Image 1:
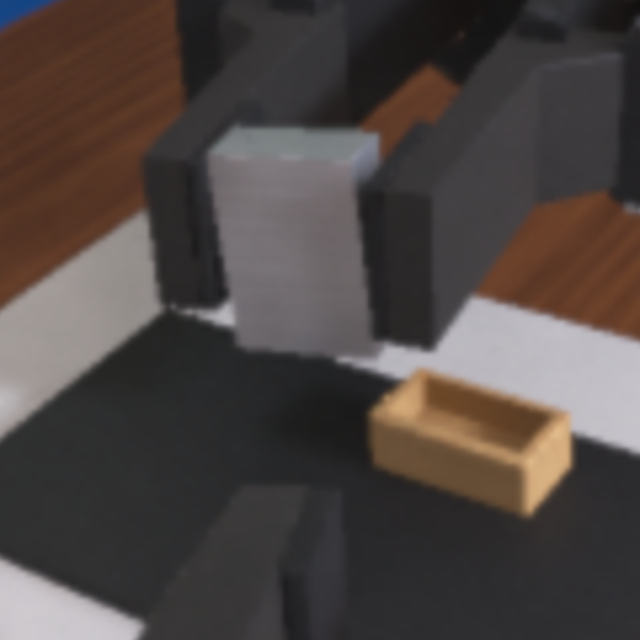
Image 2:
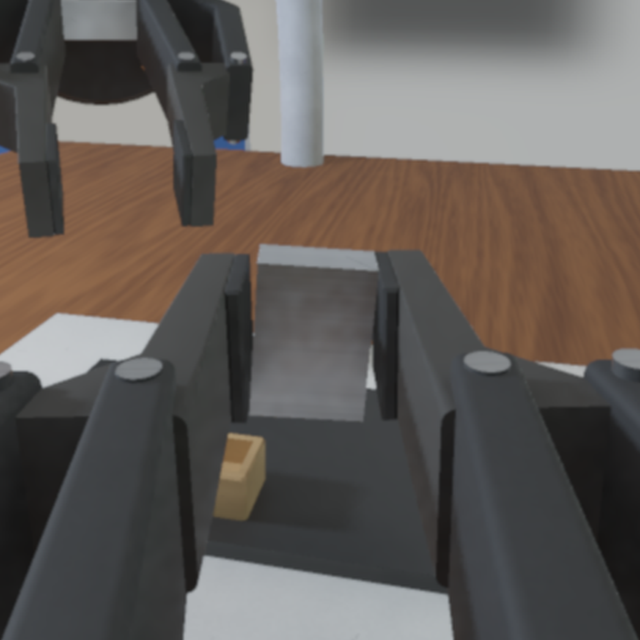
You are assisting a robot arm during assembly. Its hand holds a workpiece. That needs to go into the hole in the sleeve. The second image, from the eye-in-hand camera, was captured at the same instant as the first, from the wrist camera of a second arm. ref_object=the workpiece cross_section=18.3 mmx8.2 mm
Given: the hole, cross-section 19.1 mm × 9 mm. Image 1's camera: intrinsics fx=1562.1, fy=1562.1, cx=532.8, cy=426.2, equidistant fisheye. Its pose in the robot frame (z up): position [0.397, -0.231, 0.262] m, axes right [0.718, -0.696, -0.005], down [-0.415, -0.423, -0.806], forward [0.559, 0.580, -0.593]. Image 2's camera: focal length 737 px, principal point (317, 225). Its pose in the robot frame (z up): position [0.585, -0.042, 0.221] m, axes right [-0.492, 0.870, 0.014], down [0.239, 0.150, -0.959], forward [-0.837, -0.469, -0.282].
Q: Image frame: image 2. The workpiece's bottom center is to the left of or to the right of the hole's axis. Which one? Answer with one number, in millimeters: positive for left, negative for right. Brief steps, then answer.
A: Bottom at (306, 404), hole at (191, 448)
Gap along the axis ≈ 8.1 mm
Pushed straight in, it lands at (305, 447)
Its miss has a component of 114.2 px right
Scale that way ≈ 5.95 px/mm
Offset = 114.2 / 5.95 = 19.2 mm
Answer: -19.2
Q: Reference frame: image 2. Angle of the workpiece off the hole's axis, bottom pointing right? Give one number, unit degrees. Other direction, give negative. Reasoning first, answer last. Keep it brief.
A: Bottom at (306, 404)
20 mm back along its center line: (315, 293)
If it were straight, that would be at (307, 292)
The difference has a component of 7.1 px right
At about 6.29 px/mm, that's 7.1 / 6.29 = 1.1 mm
Its back end leans asin(1.1 / 20) = 3° that way, so its bottom points left
Answer: -3
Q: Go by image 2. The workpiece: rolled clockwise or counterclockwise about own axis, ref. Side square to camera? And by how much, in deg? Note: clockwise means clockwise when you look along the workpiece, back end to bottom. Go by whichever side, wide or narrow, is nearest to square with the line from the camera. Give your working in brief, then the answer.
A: Across its bottom, its midline runs from (251, 401) to (361, 408)
Square to the camera, that would run from (251, 400) to (361, 409)
So it's rolled about 2° counterclockwise
Answer: 2 deg counterclockwise
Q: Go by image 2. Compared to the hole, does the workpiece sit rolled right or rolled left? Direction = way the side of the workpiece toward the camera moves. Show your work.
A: Across its bottom, its midline runs from (251, 401) to (361, 408)
Matched to the hole, that would run from (253, 395) to (360, 414)
So it's rolled about 12° right
Answer: right
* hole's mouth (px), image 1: (469, 412)
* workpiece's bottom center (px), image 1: (318, 337)
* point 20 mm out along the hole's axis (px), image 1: (465, 273)
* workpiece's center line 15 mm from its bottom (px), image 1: (303, 229)
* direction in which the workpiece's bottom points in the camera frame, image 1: [0.05, 0.83, 0.56]
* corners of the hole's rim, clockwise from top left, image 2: (149, 427), (253, 441), (238, 471), (127, 456)
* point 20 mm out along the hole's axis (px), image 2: (187, 339)
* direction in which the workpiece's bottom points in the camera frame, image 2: [-0.07, 0.95, 0.30]
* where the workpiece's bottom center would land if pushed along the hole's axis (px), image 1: (324, 391)
